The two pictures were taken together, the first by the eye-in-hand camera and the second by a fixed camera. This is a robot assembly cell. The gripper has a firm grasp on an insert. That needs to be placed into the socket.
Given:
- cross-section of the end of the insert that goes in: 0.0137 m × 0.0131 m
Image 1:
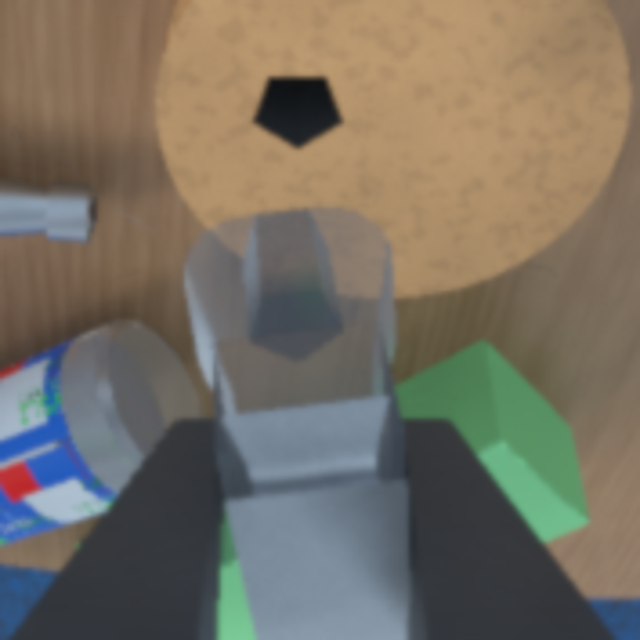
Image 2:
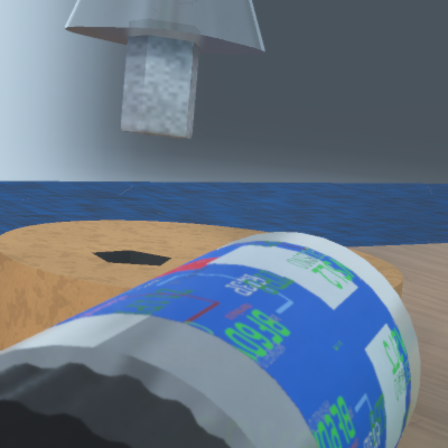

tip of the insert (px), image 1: x=284, y=239
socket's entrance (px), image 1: x=297, y=110
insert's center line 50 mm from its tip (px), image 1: x=314, y=479
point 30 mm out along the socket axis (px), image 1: x=295, y=221
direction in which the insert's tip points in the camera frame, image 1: [-0.09, -0.56, 0.83]
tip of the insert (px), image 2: x=158, y=134
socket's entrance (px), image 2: x=132, y=257
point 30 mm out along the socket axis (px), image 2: x=142, y=107
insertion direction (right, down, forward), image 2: [-0.12, 0.97, 0.22]
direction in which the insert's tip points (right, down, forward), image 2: [-0.11, 0.99, 0.10]
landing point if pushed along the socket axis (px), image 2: x=149, y=265
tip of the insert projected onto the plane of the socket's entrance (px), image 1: x=287, y=145
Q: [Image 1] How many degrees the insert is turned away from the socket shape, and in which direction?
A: 4° counterclockwise
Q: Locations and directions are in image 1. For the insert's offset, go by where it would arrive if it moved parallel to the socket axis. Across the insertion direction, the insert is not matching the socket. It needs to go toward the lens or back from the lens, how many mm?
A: Toward the lens, 7 mm.
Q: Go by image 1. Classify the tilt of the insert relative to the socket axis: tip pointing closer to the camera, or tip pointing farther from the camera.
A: farther
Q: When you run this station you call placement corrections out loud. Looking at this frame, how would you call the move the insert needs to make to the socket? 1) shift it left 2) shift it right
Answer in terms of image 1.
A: 2
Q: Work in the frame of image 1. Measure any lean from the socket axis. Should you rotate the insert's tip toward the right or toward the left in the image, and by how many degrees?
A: Toward the right, 5°
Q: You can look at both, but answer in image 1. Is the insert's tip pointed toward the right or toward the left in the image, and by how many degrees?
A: Toward the left, 5°
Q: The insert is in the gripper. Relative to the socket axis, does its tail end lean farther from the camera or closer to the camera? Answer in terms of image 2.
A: farther
